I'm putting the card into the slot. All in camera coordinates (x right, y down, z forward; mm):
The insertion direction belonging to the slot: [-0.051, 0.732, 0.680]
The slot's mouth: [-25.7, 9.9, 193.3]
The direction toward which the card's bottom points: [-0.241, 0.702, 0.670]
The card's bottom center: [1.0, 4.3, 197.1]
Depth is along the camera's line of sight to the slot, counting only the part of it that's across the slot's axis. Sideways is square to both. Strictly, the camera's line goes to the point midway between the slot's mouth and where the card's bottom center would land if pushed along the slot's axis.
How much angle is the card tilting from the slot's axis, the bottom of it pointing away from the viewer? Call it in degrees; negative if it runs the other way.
1.2

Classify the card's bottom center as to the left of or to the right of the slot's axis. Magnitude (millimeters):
right, 27 mm

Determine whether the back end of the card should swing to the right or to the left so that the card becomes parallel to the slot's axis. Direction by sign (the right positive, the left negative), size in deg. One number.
-11.0

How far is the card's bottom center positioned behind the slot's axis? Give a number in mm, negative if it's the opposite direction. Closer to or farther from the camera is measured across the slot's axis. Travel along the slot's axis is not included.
6
